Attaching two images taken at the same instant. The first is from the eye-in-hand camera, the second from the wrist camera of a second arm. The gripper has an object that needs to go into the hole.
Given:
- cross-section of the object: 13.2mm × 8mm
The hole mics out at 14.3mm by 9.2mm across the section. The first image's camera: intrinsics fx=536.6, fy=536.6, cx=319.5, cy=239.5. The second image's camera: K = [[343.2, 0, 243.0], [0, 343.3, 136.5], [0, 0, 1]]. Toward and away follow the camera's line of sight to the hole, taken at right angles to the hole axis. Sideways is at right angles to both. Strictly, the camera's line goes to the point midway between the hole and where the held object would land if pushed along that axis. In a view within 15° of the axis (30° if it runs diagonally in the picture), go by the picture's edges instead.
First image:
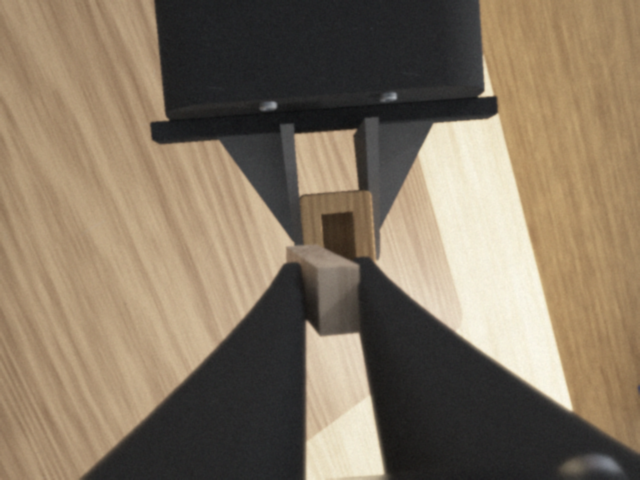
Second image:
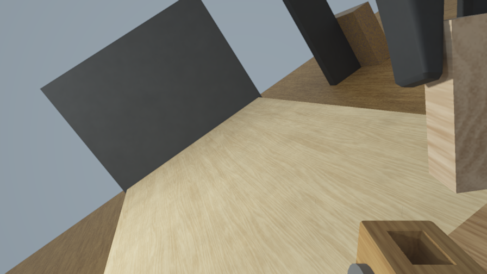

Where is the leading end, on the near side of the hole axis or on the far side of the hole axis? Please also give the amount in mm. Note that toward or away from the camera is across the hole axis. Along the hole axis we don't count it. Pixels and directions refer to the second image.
Far side, 11.2 mm
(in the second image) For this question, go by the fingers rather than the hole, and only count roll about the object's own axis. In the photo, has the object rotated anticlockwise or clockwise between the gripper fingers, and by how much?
It has rotated 2.8° clockwise between the fingers.
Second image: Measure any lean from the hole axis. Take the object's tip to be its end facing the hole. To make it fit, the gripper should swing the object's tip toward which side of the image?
Left
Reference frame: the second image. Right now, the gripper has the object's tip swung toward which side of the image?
Right
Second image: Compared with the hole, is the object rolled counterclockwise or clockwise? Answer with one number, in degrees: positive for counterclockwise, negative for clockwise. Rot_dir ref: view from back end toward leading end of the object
-2.8
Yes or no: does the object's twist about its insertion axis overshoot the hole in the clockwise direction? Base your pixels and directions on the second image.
Yes
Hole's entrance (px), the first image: (338,237)
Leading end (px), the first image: (301,270)
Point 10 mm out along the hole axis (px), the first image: (341,241)
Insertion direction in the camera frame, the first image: [-0.04, -0.10, 0.99]
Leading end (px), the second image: (458,180)
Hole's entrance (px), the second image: (417,245)
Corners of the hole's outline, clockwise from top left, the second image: (386,230), (421,230), (454,263), (412,263)
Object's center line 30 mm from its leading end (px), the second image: (455,57)
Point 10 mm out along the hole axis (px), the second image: (423,207)
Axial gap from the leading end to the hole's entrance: 14.3 mm
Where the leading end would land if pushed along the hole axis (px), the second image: (449,232)
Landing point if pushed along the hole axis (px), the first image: (301,262)
